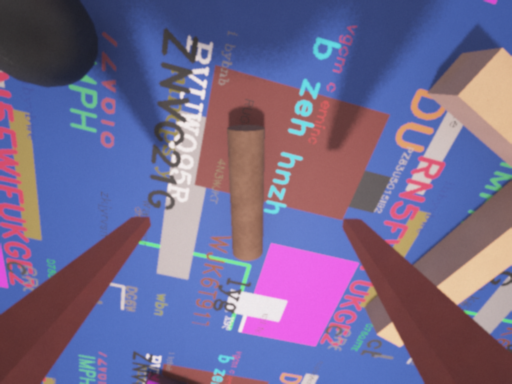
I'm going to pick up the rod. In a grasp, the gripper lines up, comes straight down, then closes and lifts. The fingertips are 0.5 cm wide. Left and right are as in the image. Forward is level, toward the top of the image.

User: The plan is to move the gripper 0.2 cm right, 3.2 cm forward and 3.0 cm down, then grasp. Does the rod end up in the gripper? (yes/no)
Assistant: no

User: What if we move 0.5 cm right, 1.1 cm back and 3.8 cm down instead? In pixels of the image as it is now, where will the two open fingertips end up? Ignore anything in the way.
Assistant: (190, 202) and (329, 204)
